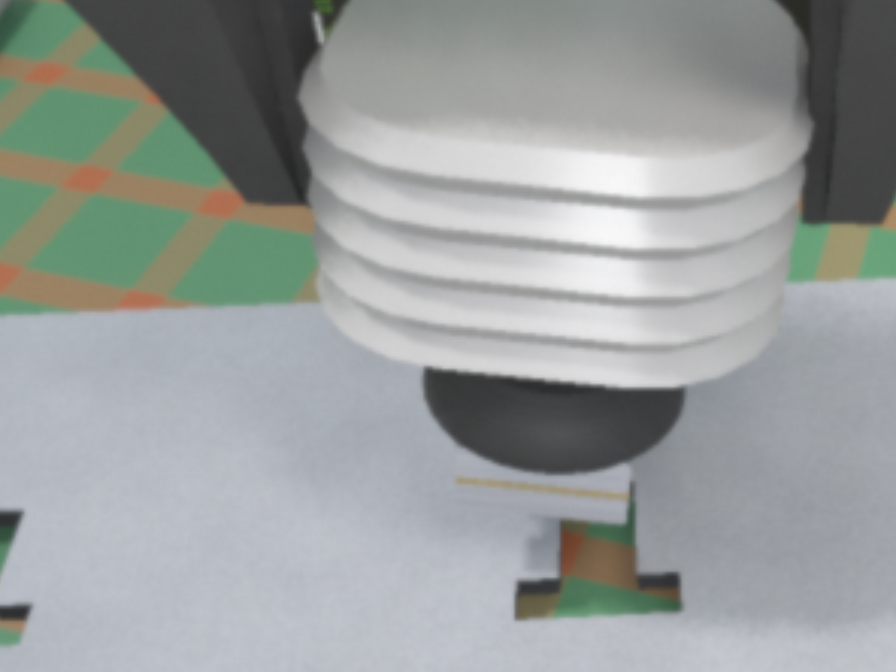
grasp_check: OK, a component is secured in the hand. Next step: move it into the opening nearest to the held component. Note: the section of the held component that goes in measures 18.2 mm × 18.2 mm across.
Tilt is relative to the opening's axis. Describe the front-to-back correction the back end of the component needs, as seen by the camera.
Leaning toward the camera
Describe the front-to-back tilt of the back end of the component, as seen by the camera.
Leaning away from the camera
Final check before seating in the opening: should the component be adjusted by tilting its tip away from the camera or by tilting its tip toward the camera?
It should be adjusted by tilting its tip 5.7° away from the camera.
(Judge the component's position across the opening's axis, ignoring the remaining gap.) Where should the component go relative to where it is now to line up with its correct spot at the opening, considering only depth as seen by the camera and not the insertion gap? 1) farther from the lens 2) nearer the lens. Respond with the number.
2
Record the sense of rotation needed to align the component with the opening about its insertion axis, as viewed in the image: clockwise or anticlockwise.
anticlockwise
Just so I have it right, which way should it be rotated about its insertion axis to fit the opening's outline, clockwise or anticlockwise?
Anticlockwise
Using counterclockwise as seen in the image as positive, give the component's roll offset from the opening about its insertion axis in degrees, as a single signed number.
-6.4
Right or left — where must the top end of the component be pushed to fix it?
It must be pushed to the left.
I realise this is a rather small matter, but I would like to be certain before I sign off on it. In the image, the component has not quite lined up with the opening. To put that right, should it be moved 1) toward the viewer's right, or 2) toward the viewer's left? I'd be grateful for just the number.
1
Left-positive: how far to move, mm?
-4 mm
